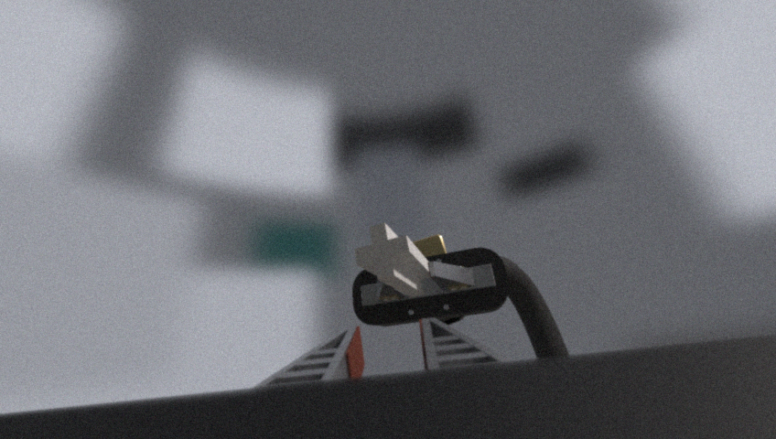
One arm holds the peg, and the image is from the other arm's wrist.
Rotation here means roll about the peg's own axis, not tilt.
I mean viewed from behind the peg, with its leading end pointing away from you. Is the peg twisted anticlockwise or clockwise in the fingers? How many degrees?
4° clockwise

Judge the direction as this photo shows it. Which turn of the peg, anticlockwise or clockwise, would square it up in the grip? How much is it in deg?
4° clockwise

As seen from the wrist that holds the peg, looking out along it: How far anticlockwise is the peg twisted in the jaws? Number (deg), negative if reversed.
-4

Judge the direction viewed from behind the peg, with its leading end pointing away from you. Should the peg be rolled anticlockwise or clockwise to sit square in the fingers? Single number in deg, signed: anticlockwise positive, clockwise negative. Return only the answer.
4
